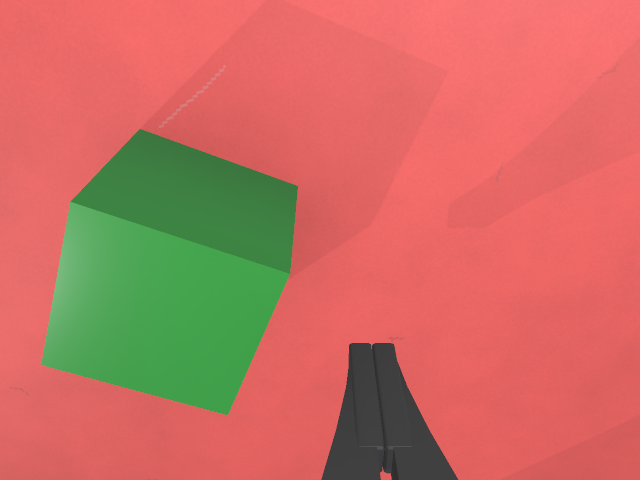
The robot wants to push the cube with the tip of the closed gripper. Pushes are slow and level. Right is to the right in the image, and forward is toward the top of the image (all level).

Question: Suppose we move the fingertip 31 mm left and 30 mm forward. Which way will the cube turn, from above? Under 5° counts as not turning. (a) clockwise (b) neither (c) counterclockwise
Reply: c

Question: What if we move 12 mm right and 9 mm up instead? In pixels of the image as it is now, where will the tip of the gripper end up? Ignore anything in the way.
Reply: [422, 378]

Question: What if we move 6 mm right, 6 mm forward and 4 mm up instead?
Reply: [396, 348]

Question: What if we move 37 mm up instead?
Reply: [386, 477]

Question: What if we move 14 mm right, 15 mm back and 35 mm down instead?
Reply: [401, 318]
